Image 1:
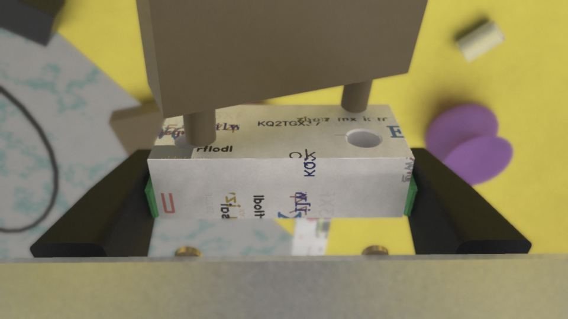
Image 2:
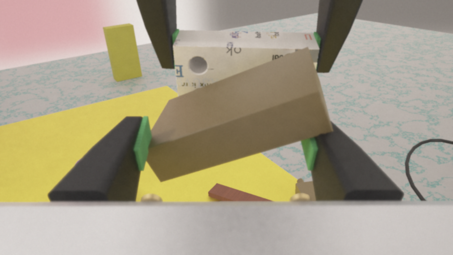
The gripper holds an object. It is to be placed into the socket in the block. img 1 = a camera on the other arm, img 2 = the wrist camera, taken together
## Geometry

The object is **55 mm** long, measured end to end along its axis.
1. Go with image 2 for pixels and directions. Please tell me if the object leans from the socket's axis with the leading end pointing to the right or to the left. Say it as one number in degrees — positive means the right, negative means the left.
4
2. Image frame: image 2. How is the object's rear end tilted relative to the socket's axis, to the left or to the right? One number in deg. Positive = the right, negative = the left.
-4
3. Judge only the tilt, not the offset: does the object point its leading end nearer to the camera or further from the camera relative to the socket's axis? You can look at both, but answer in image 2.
Further
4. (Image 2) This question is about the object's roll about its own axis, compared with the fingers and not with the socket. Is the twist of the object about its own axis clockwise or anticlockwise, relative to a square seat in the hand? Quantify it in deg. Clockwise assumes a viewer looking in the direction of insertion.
25° anticlockwise
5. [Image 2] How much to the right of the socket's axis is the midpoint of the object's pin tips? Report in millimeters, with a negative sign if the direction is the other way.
-1
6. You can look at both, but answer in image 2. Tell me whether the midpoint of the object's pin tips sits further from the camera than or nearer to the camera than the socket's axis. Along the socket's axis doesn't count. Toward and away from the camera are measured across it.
Further
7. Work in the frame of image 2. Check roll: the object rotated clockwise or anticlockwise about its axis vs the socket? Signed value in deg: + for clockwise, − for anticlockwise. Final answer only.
-25
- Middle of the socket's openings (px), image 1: [277, 138]
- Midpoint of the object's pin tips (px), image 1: [282, 121]
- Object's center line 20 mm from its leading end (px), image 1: [288, 54]
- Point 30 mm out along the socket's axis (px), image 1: [276, 25]
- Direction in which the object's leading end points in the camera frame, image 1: [-0.07, 0.78, 0.63]
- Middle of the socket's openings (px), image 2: [246, 66]
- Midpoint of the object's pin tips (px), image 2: [243, 78]
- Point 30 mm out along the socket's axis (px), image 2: [246, 100]
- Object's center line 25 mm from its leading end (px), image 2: [238, 102]
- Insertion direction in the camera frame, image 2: [0.05, -0.59, 0.81]
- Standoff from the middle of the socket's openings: 2 mm
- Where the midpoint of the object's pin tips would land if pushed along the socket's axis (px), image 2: [243, 76]
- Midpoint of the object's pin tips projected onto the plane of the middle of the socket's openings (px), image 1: [282, 128]
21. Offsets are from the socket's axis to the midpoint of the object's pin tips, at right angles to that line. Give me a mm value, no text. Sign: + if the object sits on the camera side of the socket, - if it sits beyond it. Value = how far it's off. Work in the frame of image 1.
-5
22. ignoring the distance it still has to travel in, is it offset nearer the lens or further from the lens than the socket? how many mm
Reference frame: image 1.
further from the lens, 5 mm
